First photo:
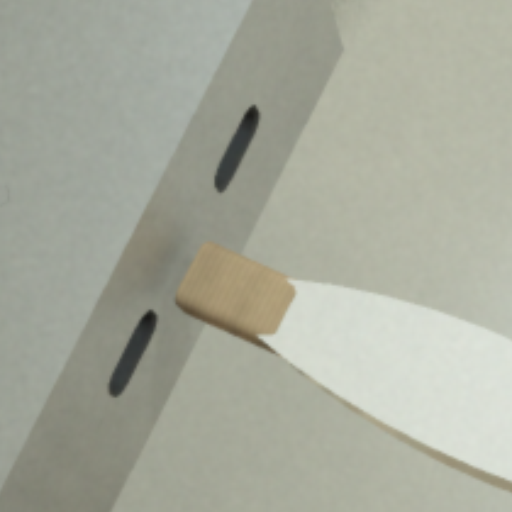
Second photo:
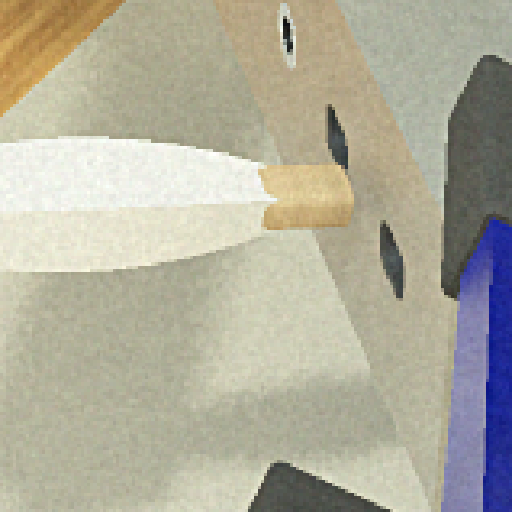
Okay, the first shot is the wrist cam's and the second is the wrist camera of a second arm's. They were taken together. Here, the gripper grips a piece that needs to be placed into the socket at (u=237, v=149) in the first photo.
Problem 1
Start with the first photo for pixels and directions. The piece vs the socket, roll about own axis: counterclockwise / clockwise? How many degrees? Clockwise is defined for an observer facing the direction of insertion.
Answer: clockwise, 1.6°
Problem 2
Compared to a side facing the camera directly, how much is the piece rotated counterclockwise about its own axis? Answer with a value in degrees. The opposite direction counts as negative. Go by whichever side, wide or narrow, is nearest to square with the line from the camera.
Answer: -8.3
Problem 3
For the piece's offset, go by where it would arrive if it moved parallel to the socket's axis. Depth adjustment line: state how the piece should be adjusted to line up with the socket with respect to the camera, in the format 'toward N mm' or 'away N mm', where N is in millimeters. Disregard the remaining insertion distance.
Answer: away 1.3 mm
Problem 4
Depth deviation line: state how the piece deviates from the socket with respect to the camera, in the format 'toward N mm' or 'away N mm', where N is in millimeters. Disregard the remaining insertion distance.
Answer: toward 1.3 mm
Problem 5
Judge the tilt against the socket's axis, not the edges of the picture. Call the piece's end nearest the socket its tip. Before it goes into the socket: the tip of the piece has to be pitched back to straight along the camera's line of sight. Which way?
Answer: Toward the lens
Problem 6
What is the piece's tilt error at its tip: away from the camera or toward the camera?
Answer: The tip is off by 7.8° away from the camera.
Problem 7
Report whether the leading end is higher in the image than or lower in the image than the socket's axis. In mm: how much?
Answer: lower, 11.7 mm
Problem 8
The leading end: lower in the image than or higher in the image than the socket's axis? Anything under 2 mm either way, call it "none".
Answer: lower
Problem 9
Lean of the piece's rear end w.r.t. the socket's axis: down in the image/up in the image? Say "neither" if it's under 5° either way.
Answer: neither
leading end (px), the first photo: [195, 276]
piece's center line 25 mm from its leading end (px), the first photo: [454, 392]
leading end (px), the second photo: [343, 195]
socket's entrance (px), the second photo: [391, 260]
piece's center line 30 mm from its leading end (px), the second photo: [58, 205]
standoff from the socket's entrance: 1.6 mm
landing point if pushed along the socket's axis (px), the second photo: [358, 192]
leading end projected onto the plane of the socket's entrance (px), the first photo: [178, 268]
